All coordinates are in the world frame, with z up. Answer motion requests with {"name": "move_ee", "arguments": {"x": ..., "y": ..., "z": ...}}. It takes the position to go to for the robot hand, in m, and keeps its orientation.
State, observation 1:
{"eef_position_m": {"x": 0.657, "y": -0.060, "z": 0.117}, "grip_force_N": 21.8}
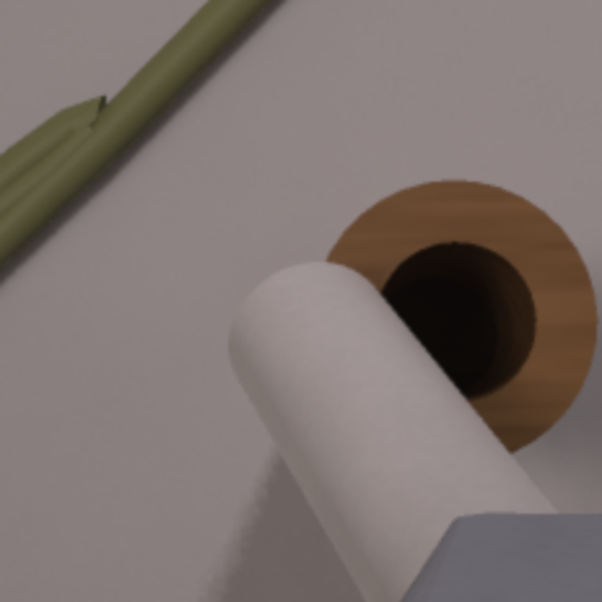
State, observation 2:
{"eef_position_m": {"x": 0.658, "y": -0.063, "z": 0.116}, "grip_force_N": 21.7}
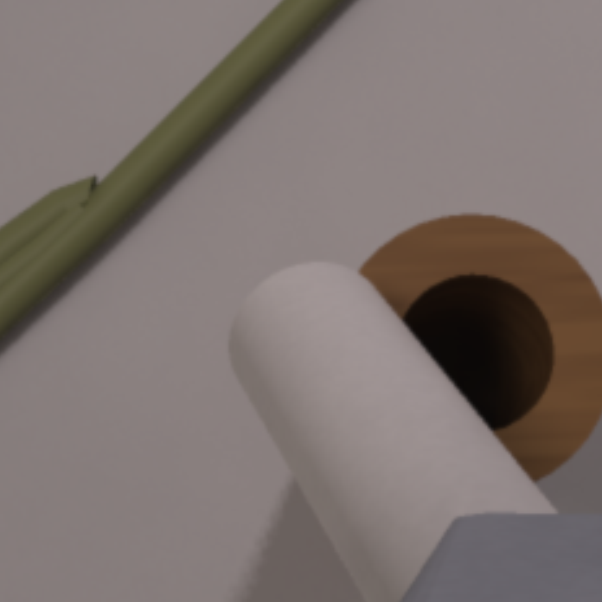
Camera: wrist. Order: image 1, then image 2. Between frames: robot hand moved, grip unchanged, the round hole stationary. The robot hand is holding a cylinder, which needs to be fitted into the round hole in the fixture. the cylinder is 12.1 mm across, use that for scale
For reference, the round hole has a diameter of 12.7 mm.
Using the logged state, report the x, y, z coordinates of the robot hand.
{"x": 0.658, "y": -0.063, "z": 0.116}
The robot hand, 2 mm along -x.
{"name": "move_ee", "arguments": {"x": 0.656, "y": -0.063, "z": 0.116}}
